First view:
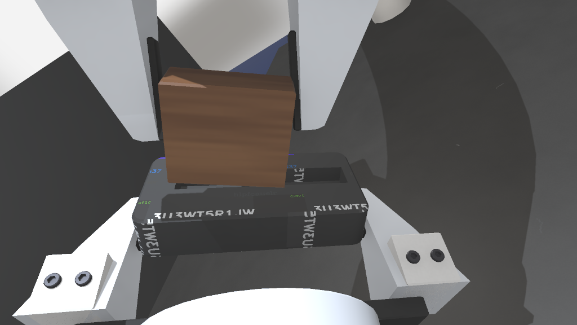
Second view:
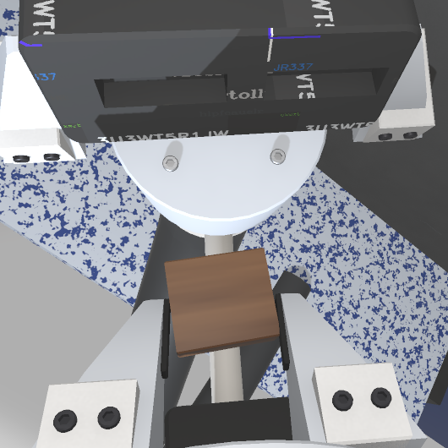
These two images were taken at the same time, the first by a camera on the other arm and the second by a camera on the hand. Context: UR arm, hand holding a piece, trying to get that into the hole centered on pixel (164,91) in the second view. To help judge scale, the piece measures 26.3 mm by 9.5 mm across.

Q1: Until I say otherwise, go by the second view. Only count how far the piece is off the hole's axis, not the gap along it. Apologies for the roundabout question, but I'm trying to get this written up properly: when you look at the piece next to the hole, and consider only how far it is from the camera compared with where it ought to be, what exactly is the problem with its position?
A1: It's too far from the camera
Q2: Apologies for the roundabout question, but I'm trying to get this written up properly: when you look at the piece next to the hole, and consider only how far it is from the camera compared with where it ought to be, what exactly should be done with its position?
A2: Move it closer to the camera
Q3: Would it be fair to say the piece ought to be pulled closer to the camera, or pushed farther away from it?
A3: pulled
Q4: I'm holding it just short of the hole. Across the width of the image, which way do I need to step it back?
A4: To the left.
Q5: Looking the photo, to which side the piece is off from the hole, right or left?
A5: Right
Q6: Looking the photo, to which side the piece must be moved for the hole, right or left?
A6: Left
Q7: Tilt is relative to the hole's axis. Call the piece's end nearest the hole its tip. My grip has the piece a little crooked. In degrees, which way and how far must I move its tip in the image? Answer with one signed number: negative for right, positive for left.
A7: -4.0°
